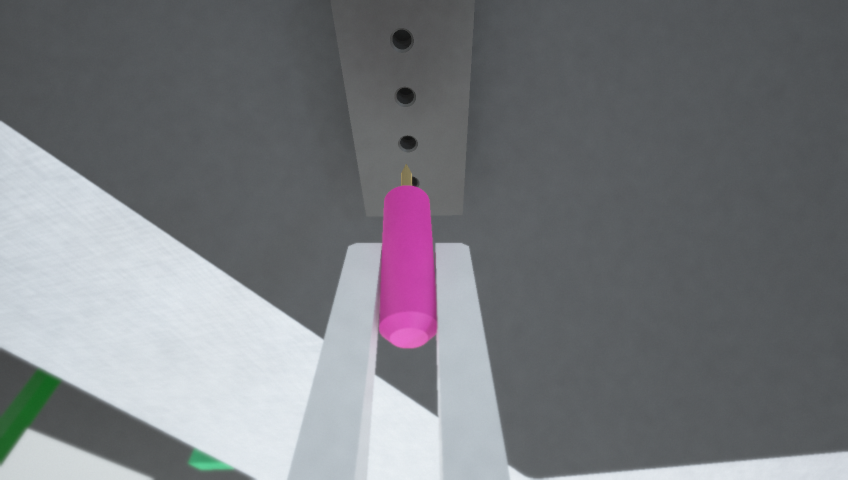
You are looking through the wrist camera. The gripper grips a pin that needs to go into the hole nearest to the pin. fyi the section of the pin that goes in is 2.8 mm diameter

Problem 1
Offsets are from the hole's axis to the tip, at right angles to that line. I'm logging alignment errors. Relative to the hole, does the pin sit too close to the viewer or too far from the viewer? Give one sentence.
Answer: It sits too close to the viewer.
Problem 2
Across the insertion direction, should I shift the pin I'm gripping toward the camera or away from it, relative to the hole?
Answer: I should shift it away from the camera.
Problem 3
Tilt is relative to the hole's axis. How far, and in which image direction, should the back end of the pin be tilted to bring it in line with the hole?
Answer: 2° to the left
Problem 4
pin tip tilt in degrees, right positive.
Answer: -2
